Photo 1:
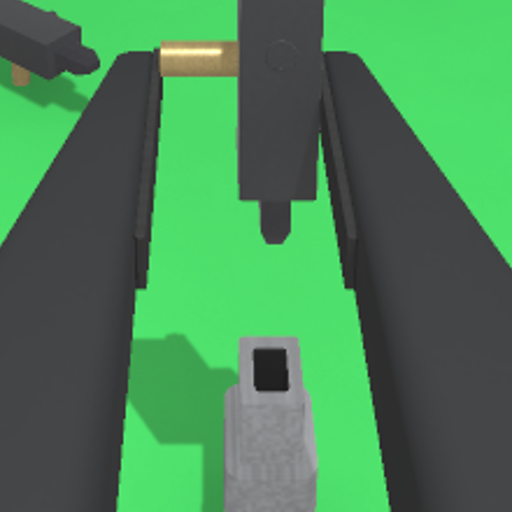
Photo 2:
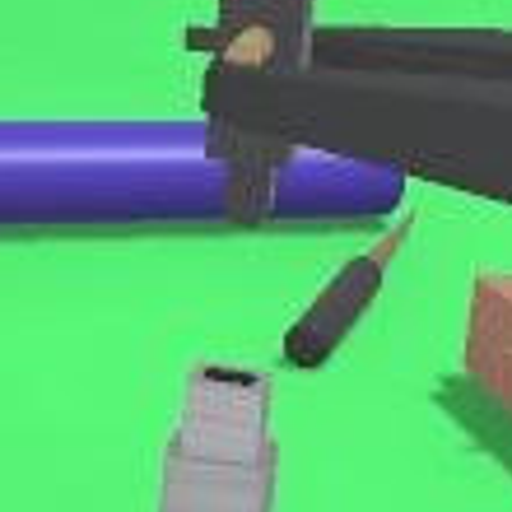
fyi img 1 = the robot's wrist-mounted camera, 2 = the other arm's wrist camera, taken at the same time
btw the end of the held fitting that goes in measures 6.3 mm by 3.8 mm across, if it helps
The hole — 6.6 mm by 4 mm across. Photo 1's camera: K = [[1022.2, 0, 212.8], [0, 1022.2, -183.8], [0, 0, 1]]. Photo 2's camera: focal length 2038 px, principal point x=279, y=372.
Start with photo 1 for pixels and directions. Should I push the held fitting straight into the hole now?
Yes. It's lined up and straight, so push it straight in.
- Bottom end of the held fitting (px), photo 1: x=273, y=234
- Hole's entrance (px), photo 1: x=270, y=369
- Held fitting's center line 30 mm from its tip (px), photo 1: x=278, y=26
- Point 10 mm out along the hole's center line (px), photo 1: x=272, y=309
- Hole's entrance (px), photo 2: x=230, y=376
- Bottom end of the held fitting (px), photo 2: x=245, y=224
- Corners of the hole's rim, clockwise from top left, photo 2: x=210, y=368, x=256, y=375, x=250, y=385, x=203, y=377
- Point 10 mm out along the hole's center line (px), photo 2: x=236, y=308
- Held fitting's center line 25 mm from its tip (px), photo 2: x=263, y=41
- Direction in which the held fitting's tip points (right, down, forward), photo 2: [-0.10, 0.93, 0.36]
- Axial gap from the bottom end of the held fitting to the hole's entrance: 22.0 mm
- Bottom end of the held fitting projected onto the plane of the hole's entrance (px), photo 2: x=230, y=376
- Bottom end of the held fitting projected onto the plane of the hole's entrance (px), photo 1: x=270, y=369
